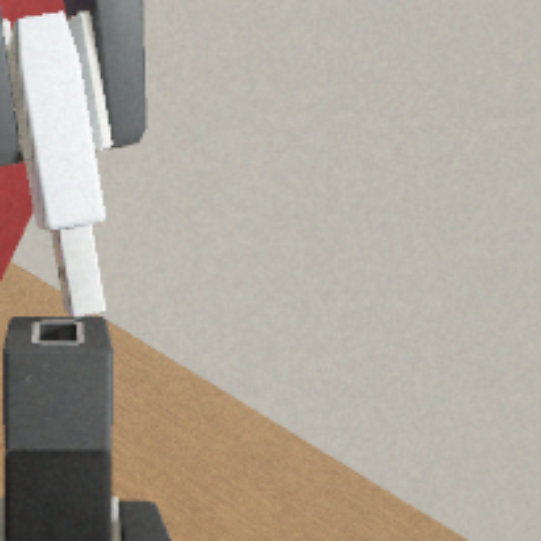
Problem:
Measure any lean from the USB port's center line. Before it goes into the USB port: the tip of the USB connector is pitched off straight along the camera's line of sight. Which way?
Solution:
Toward the lens
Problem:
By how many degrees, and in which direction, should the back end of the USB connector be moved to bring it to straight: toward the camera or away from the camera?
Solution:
5.3°, toward the camera
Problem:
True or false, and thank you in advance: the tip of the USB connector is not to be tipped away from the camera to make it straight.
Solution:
False
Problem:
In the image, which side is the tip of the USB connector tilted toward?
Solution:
Right
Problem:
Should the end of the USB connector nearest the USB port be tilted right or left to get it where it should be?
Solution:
left
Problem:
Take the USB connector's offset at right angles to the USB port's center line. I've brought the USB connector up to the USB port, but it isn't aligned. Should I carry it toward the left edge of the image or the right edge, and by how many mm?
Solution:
The left edge, 4 mm
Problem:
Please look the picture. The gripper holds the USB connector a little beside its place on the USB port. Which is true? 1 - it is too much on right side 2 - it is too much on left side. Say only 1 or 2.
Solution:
1
